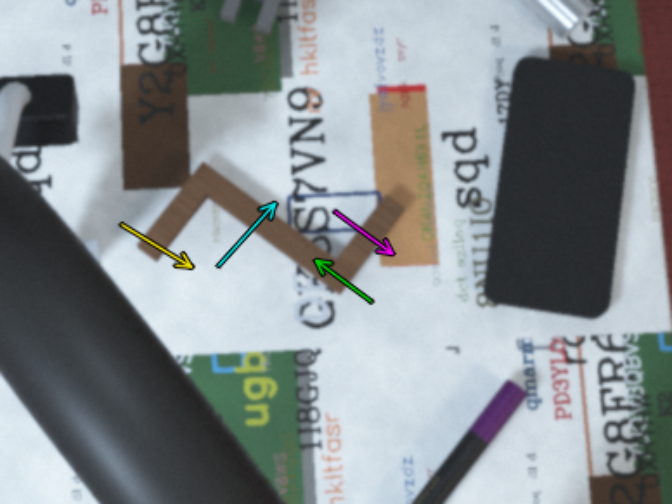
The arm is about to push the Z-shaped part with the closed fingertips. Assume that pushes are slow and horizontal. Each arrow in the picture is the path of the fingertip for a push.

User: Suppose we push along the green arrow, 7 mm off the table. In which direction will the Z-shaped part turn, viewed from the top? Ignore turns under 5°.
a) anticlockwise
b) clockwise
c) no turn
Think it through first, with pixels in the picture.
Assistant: The push goes from [371, 301] to [316, 260].
In the picture, it goes mostly left.
The center of mass is at [271, 228].
The push's line passes through the center of mass.
Pushing left, through the center of mass, slides it with almost no turn.
Answer: c
